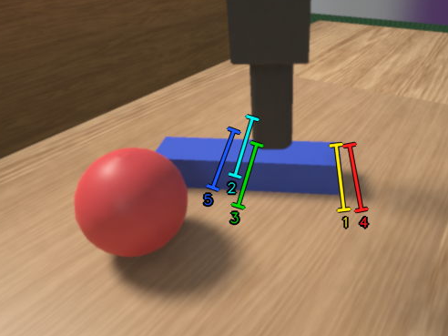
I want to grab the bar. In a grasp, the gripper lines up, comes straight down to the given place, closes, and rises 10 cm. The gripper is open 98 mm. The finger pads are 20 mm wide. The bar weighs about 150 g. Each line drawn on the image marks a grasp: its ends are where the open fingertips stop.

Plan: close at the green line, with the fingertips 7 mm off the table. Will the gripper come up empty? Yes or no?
No
